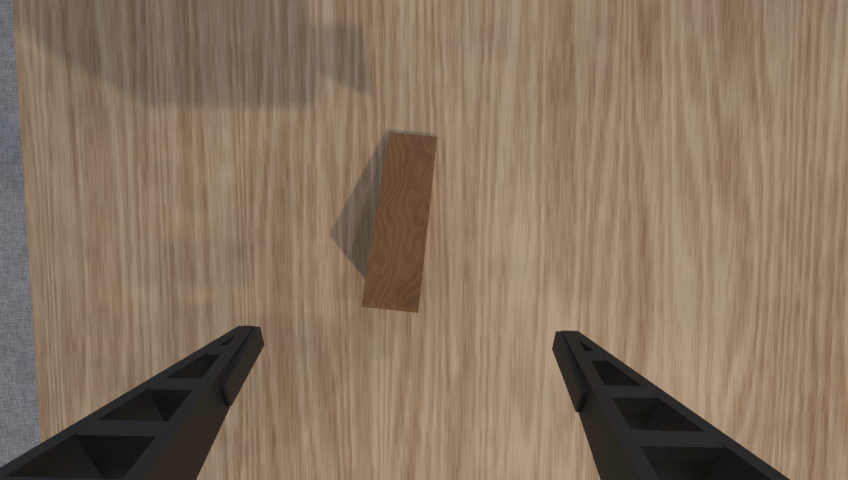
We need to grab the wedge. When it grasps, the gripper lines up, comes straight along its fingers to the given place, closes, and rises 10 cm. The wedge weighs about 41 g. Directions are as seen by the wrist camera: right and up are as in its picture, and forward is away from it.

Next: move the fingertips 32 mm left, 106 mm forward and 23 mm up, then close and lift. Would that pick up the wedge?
Yes

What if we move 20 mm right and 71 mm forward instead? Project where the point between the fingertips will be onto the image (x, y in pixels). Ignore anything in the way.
(457, 299)

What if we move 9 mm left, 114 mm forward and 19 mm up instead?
(399, 254)

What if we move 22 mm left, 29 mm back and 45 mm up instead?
(293, 152)

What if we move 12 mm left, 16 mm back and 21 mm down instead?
(355, 440)

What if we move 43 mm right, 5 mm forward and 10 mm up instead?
(554, 300)

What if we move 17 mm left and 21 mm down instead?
(346, 410)

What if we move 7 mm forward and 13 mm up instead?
(408, 287)

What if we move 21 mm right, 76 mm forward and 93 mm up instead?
(457, 102)
